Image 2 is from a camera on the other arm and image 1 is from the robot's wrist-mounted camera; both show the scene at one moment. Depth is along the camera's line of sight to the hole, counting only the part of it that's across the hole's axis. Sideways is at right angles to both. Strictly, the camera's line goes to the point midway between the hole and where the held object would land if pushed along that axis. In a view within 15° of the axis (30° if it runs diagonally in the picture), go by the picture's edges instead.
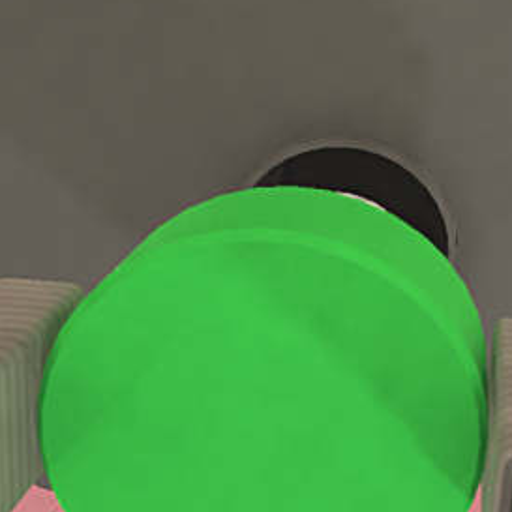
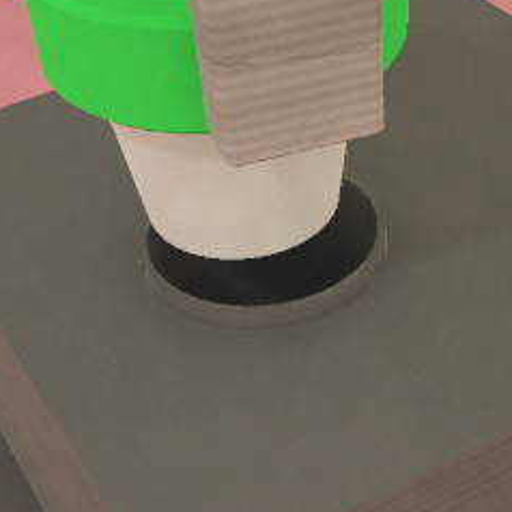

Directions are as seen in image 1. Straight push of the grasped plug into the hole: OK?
Not yet. Shift the grasped plug 2.1 mm toward the camera. Then guide it straight in.
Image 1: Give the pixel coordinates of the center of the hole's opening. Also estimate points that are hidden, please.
(341, 249)
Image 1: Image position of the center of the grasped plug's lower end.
(331, 276)
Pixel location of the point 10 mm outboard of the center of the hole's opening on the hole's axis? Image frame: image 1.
(330, 276)
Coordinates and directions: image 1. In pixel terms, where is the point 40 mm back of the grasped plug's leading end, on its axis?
(266, 437)
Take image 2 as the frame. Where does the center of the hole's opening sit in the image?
(261, 229)
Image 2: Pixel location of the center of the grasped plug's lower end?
(243, 198)
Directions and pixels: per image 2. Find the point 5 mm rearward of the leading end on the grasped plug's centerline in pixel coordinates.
(240, 169)
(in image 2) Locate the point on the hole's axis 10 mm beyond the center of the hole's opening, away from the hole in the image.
(255, 173)
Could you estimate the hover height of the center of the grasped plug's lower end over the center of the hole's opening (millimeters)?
5.8 mm
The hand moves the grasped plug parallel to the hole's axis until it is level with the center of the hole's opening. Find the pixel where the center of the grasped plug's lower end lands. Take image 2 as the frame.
(247, 230)
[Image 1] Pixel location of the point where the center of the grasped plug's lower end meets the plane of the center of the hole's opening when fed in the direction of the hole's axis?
(337, 261)
